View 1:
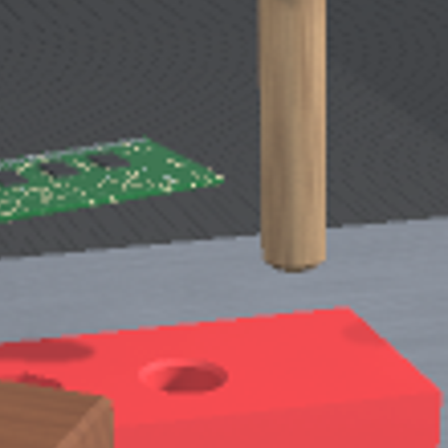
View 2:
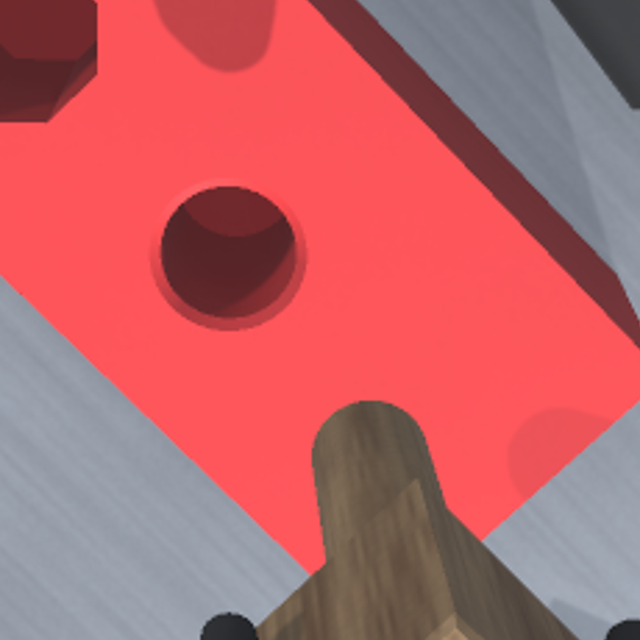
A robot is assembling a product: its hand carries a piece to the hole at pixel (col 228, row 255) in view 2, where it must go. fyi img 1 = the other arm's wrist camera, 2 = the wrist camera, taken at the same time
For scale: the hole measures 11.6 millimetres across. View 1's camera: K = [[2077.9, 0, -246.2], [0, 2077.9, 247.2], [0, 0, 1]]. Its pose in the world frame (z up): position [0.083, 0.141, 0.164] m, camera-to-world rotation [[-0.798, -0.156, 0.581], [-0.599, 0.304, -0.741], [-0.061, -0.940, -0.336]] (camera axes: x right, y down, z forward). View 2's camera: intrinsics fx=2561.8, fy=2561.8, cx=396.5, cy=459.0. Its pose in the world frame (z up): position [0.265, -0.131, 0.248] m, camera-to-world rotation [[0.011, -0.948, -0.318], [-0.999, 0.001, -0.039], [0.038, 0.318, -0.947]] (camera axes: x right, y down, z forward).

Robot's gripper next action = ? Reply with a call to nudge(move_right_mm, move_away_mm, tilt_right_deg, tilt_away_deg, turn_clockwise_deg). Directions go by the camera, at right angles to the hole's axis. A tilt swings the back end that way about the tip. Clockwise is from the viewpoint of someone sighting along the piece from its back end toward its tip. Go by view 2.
nudge(-11.6, -12.3, -2, 3, 0)
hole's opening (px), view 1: (183, 375)
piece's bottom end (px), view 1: (294, 265)
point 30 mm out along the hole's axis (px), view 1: (184, 188)
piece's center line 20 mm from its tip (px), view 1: (293, 136)
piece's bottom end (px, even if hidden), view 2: (368, 452)
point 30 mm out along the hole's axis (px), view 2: (218, 353)
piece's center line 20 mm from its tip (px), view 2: (385, 525)
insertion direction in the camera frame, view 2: [-0.04, -0.32, 0.95]
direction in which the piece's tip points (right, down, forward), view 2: [-0.07, -0.27, 0.96]
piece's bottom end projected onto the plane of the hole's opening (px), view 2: (363, 393)
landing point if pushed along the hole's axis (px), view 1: (291, 364)

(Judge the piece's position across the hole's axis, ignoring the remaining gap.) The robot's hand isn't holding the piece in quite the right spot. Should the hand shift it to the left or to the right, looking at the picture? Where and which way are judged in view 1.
It should shift it to the left.

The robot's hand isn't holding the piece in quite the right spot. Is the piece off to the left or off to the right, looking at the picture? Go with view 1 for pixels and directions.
It's off to the right.
